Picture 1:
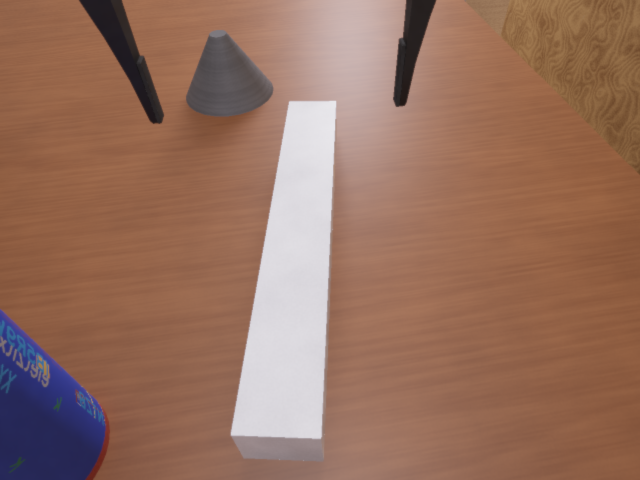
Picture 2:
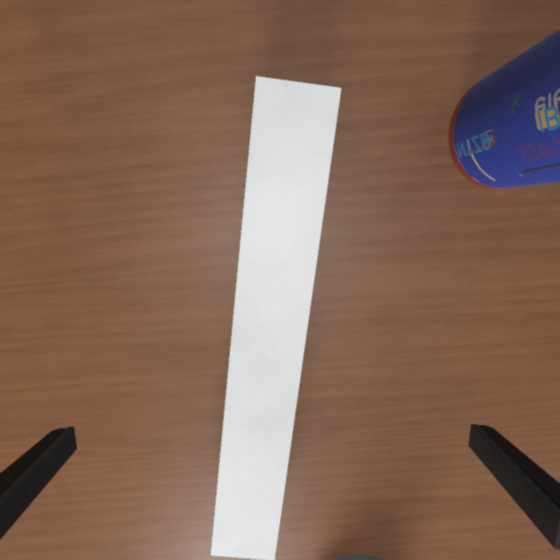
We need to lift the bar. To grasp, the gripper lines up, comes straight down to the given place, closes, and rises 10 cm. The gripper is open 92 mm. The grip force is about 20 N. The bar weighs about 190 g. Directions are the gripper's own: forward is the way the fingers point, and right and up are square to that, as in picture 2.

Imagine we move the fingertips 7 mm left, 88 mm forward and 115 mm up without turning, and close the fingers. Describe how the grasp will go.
The fingers miss it, and close on air.

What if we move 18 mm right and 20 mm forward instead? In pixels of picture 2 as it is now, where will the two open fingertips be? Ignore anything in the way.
[179, 390] and [488, 389]

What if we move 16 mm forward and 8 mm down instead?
[113, 422] and [433, 420]

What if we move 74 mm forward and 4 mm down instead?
[174, 336] and [373, 335]

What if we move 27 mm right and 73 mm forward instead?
[233, 328] and [434, 328]
